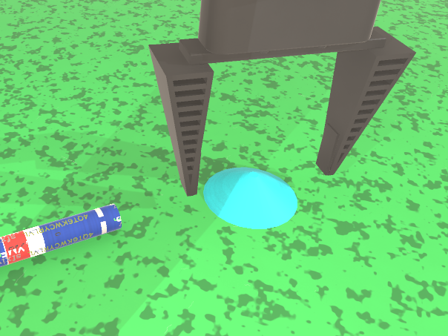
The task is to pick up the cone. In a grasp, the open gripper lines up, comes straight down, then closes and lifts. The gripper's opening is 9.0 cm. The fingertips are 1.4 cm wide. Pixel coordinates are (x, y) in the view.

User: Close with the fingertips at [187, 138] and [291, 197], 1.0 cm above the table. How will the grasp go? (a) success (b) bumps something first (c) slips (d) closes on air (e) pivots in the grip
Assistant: c
